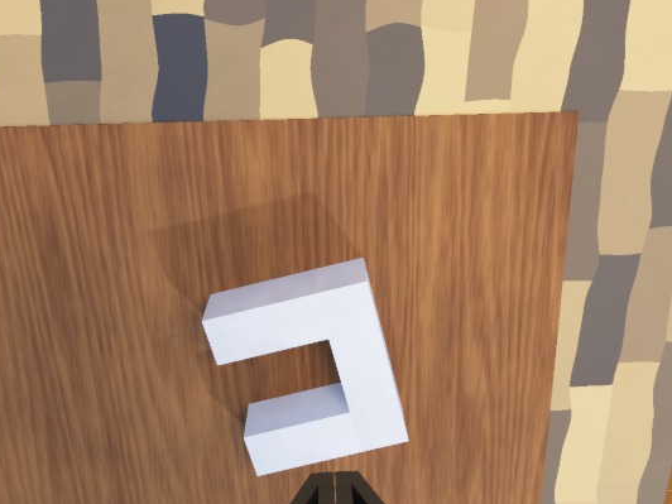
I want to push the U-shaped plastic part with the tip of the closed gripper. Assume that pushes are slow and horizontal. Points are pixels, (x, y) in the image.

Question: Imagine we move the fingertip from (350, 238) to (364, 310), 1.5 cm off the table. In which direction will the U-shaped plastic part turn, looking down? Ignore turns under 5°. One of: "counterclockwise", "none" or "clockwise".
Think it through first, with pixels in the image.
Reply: In the image, it goes mostly down.
The center of mass is at (320, 365).
The push's line passes right of the center of mass.
Pushing down, right of the center of mass, turns it clockwise.
Answer: clockwise
